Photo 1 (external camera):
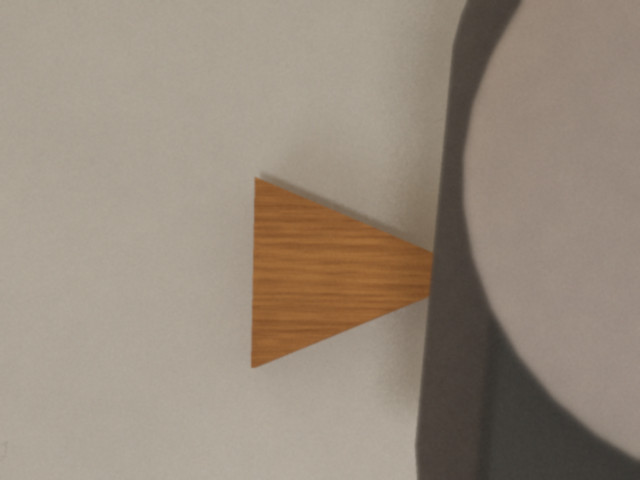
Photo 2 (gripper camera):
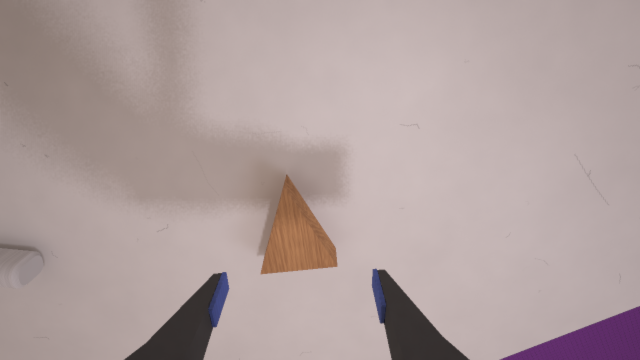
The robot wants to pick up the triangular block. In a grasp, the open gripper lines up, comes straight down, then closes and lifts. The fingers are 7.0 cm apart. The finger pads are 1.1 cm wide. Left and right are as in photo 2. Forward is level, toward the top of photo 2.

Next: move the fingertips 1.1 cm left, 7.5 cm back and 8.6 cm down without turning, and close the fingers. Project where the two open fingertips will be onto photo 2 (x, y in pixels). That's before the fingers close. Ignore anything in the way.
(251, 278) and (336, 276)

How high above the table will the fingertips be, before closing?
1.5 cm

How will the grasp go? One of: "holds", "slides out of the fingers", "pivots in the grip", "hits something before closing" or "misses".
misses

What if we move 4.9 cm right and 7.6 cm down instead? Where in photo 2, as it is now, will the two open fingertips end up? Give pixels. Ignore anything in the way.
(324, 203) and (424, 201)

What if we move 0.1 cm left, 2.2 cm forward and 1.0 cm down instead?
(226, 229) and (370, 226)

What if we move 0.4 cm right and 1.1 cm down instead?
(240, 265) and (376, 262)
